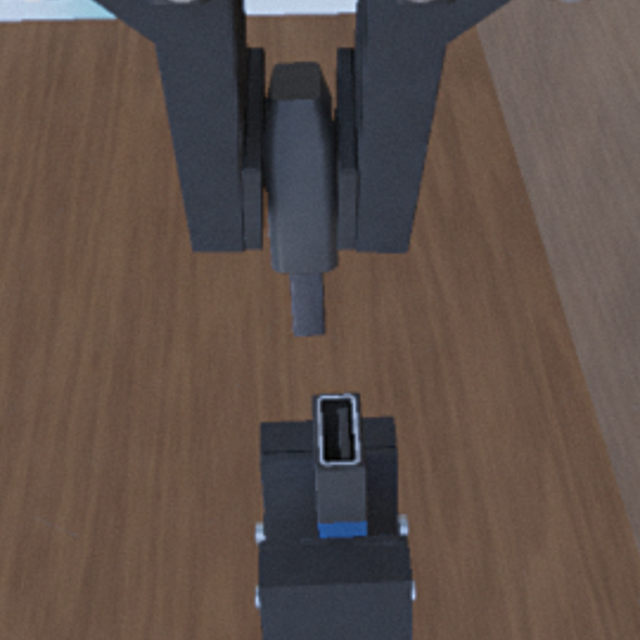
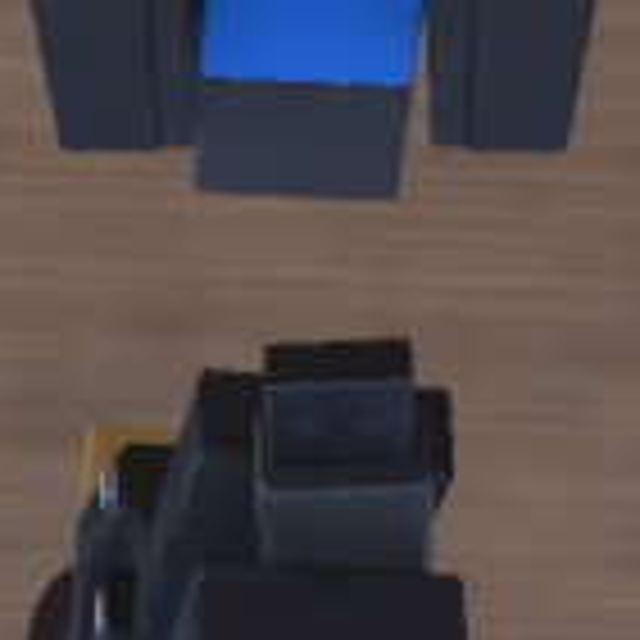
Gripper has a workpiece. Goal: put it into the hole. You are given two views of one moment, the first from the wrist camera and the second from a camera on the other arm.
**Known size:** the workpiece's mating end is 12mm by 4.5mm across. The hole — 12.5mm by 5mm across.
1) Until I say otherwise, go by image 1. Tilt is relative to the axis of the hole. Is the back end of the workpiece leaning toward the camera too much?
No

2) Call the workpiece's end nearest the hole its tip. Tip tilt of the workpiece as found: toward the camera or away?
As found, the tip is tilted 6° toward the camera.

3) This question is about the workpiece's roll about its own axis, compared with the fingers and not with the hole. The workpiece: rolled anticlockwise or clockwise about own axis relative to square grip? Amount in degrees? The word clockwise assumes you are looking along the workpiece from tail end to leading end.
0 degrees

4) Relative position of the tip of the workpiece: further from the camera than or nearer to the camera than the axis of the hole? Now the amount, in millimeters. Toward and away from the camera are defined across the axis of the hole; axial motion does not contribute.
4.8 mm further

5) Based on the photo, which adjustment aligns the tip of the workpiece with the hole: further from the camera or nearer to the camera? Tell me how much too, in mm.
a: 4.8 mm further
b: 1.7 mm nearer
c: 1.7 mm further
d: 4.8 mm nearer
d

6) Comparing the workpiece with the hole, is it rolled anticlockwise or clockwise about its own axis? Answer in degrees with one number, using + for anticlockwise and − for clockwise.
-2
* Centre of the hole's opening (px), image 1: (338, 429)
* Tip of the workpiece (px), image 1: (309, 310)
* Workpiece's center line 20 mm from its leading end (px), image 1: (302, 195)
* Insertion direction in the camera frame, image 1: [0.05, 0.77, 0.63]
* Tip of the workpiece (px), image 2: (338, 361)
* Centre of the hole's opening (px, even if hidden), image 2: (295, 160)
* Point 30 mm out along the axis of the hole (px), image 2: (273, 390)
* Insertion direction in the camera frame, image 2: [0.07, -0.69, -0.72]
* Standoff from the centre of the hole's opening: 21.0 mm
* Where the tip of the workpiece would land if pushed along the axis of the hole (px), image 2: (359, 197)
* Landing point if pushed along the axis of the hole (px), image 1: (315, 406)

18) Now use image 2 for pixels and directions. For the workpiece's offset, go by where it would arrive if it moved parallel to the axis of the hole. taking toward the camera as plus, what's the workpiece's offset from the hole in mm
+2.8 mm

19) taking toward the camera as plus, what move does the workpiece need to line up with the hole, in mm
-2.8 mm
